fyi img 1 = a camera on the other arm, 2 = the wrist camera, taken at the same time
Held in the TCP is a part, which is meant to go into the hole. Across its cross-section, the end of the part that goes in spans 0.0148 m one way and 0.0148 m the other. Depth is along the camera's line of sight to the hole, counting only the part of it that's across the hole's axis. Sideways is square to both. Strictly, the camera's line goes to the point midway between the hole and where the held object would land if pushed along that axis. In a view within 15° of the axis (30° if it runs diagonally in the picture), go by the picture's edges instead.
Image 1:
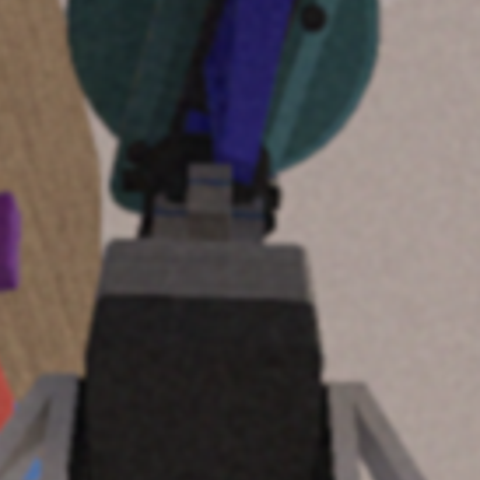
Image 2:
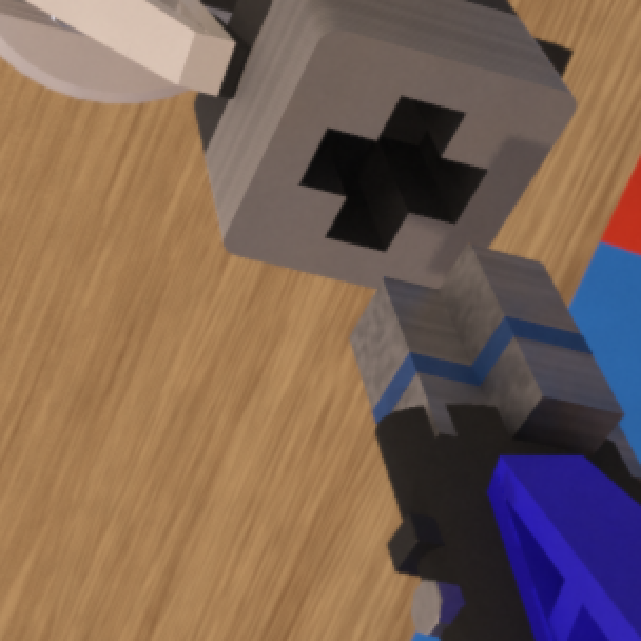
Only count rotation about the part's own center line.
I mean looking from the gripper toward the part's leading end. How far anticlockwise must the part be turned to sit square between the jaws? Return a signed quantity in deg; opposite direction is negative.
16
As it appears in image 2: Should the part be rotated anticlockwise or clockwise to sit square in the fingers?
Anticlockwise
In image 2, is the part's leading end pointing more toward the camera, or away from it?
Away
